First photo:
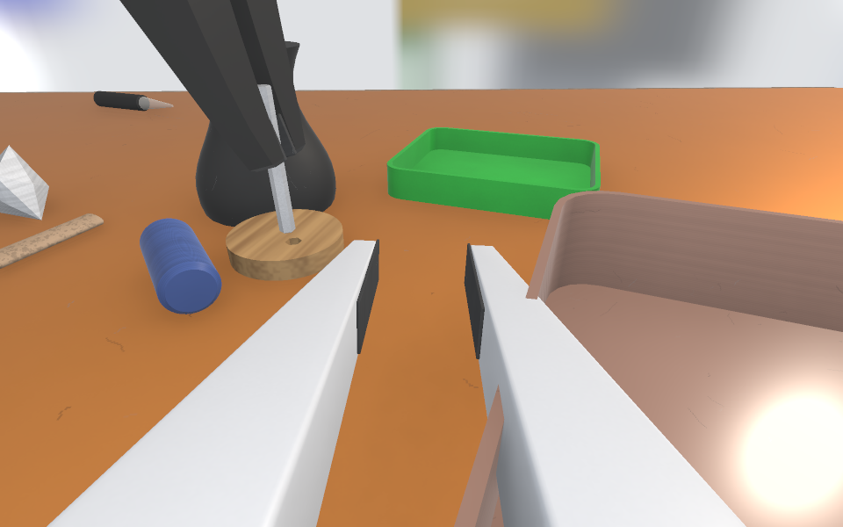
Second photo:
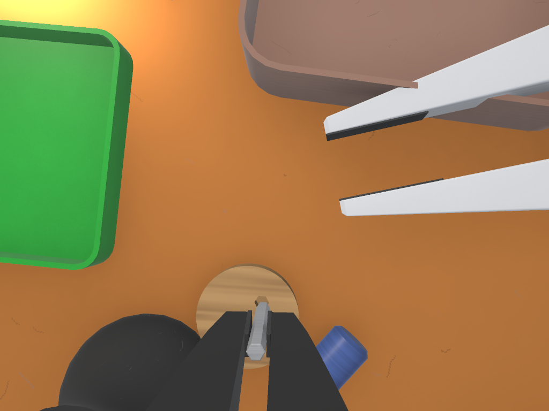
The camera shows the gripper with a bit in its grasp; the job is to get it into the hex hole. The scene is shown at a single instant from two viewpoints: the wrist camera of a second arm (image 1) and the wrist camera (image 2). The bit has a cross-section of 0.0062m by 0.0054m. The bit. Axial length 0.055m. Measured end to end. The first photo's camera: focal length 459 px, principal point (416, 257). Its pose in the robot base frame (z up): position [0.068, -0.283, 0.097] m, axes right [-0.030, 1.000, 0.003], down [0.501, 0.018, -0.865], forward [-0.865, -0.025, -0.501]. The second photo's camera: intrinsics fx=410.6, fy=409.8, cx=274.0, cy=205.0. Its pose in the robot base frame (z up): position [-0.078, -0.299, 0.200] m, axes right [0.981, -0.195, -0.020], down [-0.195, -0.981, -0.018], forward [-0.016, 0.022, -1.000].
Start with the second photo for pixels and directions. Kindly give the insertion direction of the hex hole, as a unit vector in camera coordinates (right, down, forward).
[0.02, 0.02, 1.00]

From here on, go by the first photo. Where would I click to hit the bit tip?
(287, 230)

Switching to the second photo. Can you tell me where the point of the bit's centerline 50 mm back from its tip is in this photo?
(256, 346)

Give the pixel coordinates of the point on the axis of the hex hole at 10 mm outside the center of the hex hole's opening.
(260, 307)

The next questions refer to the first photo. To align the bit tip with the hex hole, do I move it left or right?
right

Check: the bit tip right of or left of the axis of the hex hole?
left

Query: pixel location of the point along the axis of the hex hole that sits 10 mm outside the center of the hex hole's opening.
(290, 219)

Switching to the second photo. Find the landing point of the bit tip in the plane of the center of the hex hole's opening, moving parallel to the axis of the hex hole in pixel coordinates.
(263, 305)

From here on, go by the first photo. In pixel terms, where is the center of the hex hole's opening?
(293, 241)

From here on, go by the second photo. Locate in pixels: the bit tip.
(263, 307)

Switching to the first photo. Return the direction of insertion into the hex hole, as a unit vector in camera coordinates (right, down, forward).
[0.00, 0.87, 0.50]

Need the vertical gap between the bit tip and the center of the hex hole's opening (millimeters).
5 mm

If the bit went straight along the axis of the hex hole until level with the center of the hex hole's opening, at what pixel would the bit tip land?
(289, 242)

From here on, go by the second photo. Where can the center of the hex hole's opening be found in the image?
(261, 302)
